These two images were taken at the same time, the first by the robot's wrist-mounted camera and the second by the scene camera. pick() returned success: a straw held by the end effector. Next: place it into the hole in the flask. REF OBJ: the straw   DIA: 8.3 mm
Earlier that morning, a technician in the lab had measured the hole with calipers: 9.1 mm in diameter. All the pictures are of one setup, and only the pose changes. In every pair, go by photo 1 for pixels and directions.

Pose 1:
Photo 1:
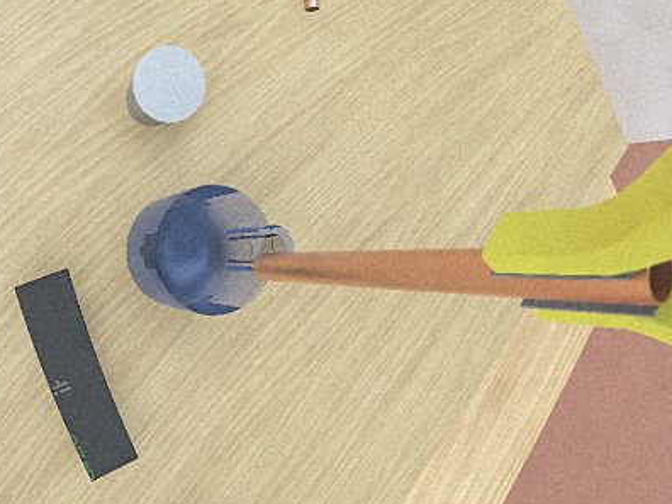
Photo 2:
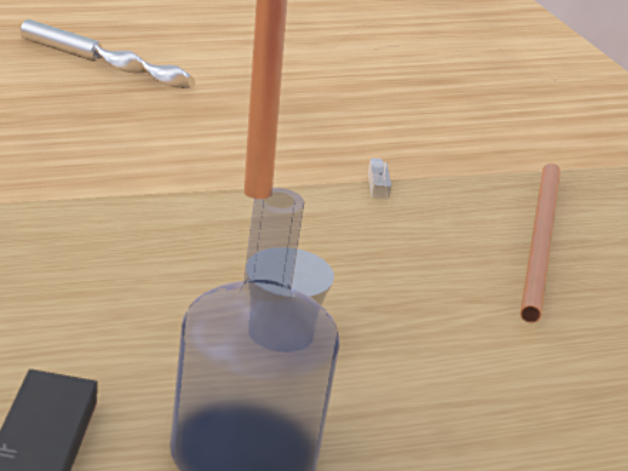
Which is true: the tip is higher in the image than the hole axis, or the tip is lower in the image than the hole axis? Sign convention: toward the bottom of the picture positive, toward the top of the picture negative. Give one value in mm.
+5.3
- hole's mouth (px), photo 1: [273, 248]
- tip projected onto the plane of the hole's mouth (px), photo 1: [259, 266]

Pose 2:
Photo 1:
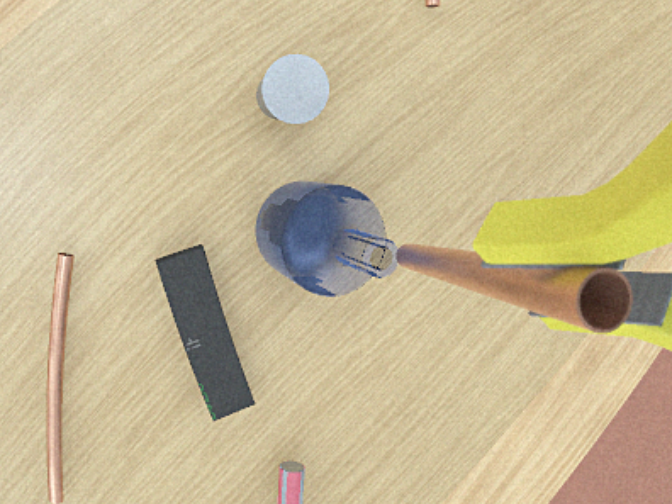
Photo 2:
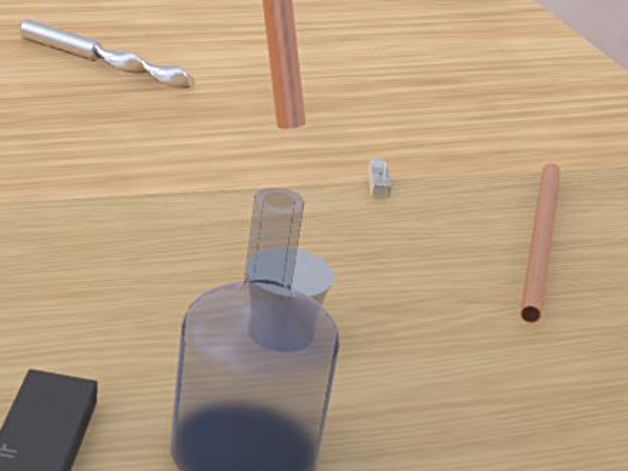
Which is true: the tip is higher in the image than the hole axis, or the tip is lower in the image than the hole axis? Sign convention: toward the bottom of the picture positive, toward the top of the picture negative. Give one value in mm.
-3.7
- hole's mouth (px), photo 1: [381, 258]
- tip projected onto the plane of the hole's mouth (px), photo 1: [379, 246]

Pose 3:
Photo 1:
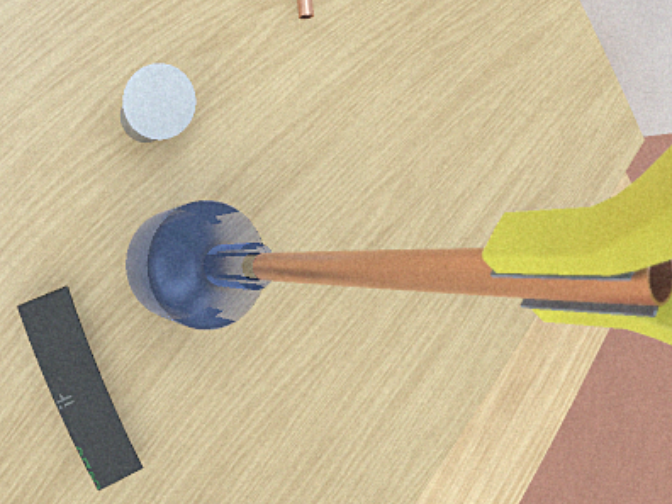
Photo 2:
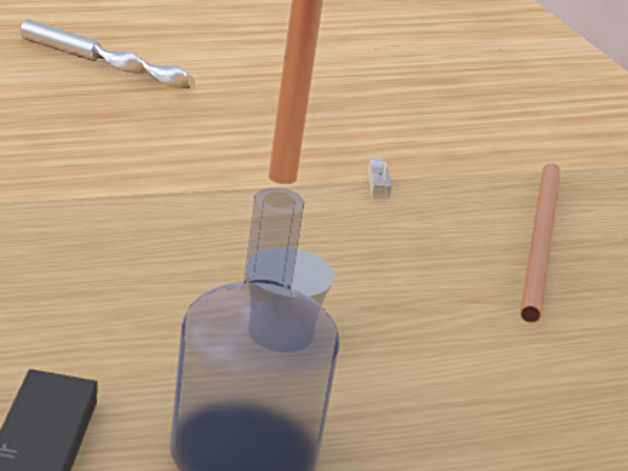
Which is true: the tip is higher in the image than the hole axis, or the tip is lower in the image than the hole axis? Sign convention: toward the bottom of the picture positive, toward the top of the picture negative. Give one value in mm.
0.0
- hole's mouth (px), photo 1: [255, 266]
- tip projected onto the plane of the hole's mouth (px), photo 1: [255, 266]

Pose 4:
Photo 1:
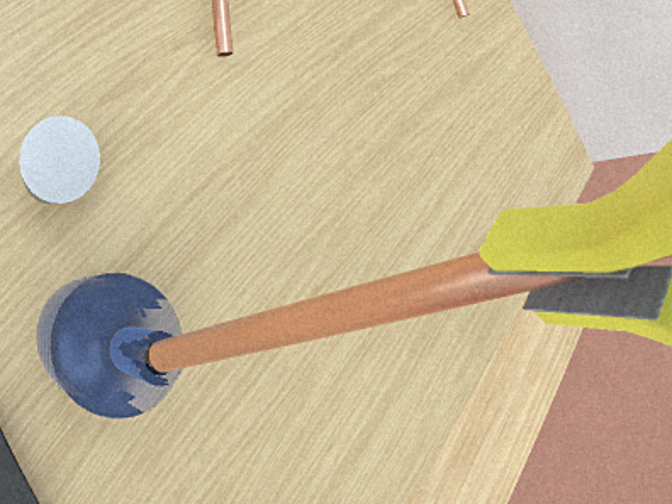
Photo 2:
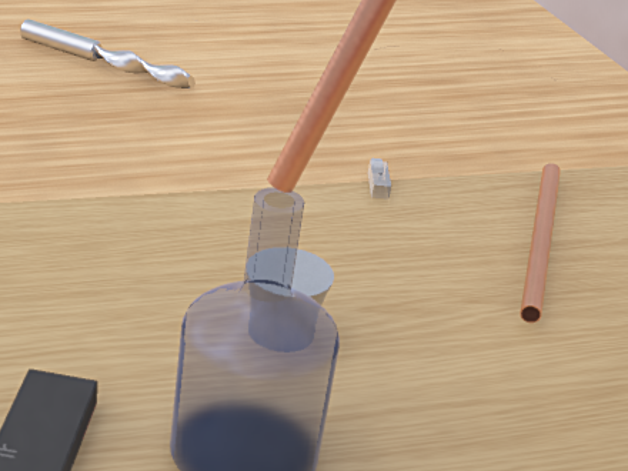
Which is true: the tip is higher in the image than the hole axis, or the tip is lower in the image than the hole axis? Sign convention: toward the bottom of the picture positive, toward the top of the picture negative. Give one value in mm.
-0.7
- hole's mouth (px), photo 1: [160, 358]
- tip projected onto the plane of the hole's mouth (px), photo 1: [157, 355]
